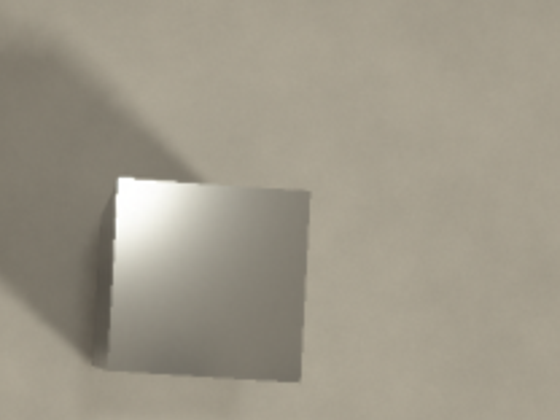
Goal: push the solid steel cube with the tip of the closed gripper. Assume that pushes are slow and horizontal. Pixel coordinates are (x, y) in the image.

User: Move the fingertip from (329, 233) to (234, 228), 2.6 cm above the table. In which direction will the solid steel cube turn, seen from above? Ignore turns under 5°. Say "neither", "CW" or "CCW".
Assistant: CCW
